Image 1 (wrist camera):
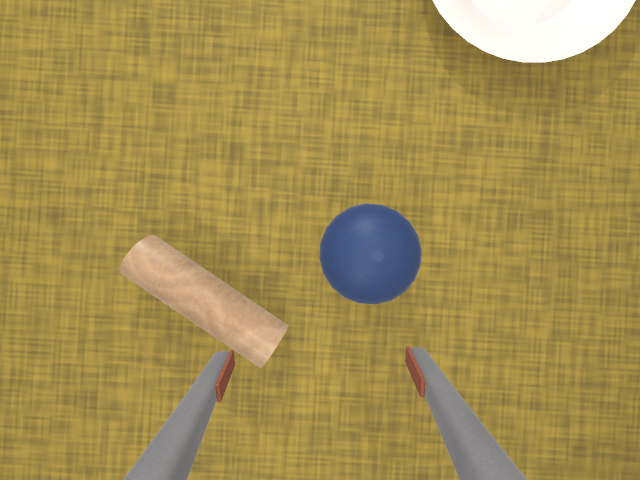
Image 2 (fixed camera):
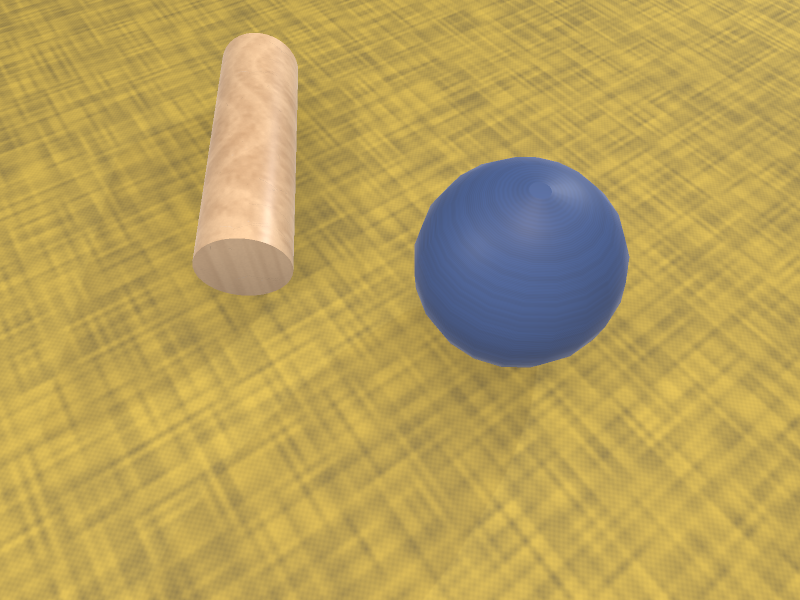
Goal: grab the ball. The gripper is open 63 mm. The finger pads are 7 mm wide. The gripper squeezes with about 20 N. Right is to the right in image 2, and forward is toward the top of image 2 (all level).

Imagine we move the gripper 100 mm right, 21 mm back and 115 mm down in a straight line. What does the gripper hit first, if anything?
The ball
